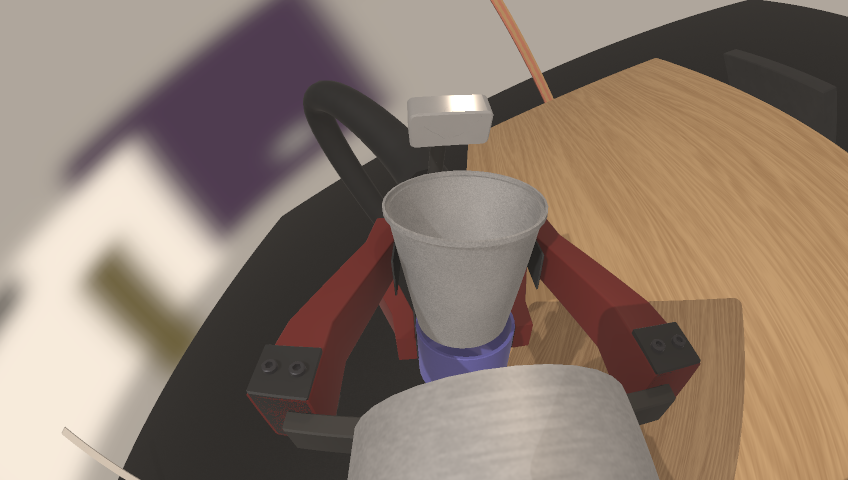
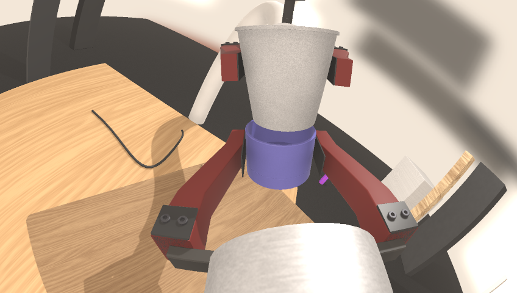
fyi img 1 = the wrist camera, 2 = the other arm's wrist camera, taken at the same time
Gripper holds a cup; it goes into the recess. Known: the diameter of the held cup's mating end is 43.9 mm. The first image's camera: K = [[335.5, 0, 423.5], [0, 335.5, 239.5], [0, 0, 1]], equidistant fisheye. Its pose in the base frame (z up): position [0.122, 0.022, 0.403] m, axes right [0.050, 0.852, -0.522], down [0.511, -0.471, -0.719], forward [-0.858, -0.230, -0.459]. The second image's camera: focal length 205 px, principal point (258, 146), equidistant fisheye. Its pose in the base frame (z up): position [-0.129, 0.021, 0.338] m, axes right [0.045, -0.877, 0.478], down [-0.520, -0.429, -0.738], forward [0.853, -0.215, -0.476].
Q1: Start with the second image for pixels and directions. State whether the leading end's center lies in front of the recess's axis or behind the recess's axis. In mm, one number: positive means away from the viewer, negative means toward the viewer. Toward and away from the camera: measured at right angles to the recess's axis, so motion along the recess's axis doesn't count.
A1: 2
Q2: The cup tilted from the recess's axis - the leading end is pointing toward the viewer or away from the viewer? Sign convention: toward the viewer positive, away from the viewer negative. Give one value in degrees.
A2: 0
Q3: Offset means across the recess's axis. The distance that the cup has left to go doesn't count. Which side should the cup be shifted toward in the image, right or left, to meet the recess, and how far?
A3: Left, 2 mm
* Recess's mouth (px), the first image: (465, 320)
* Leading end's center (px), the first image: (462, 314)
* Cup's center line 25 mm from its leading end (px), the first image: (463, 273)
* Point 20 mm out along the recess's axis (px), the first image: (466, 291)
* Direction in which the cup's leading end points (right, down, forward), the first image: [0.04, 0.85, 0.52]
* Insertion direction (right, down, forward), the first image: [0.04, 0.85, 0.52]
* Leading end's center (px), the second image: (284, 117)
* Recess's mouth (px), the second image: (280, 127)
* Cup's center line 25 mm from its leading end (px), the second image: (285, 83)
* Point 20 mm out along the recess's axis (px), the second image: (282, 101)
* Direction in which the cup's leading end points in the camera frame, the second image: [0.01, 0.86, 0.51]
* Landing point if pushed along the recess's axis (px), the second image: (283, 126)
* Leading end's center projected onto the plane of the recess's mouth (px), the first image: (461, 324)
